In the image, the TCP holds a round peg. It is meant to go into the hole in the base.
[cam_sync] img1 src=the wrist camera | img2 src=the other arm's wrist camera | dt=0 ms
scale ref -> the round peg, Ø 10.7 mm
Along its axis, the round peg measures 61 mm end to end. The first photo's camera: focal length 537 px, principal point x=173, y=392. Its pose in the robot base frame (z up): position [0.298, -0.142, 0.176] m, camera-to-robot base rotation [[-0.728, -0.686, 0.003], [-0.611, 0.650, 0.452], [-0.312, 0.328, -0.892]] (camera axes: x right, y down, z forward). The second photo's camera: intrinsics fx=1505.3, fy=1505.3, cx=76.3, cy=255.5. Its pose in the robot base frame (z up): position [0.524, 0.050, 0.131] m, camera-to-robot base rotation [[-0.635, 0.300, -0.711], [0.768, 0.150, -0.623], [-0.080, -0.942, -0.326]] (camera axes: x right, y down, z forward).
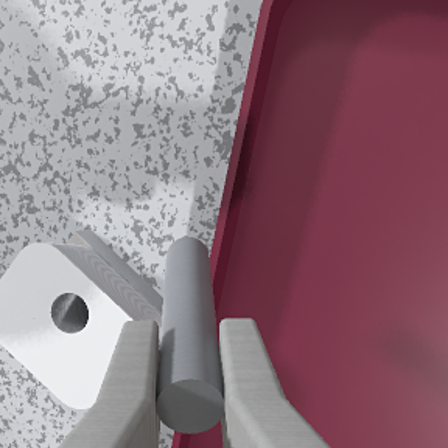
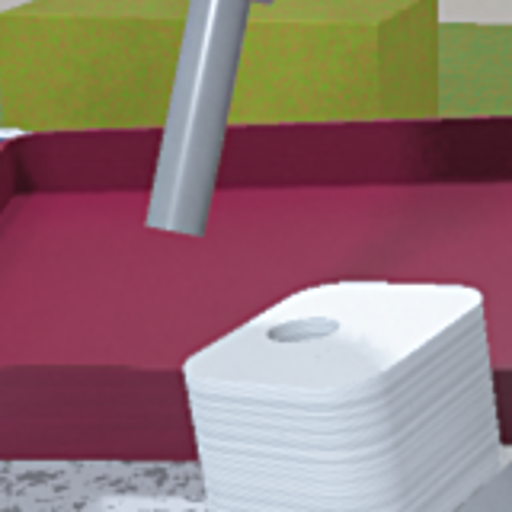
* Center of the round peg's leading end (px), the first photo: x=187, y=257
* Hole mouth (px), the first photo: x=69, y=313
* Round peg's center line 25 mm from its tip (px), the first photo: x=188, y=303
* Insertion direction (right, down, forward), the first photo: [0.22, -0.23, 0.95]
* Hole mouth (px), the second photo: x=303, y=329
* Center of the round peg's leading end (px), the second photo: x=174, y=231
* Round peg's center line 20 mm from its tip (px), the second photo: x=196, y=121
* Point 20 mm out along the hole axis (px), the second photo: x=283, y=207
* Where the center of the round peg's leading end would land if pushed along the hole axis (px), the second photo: x=184, y=288
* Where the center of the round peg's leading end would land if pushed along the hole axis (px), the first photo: x=195, y=258
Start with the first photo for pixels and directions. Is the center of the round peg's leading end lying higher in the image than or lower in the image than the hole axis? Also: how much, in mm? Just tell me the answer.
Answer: 10 mm higher
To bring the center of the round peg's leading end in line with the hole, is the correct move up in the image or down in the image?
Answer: Down
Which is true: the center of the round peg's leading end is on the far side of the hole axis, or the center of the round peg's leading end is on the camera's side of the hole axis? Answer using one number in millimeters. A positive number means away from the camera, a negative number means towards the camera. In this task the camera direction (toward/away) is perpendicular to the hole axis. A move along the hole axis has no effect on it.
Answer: -39
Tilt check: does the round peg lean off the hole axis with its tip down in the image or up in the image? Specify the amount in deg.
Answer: 24° up
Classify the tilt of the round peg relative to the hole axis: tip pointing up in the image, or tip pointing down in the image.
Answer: Up
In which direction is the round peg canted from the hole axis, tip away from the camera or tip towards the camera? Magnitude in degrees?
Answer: 8° away
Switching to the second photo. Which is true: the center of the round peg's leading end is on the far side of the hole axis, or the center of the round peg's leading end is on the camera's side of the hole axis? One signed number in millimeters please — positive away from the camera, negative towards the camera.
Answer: 35
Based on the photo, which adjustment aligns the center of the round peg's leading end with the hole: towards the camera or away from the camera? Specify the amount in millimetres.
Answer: 35 mm towards
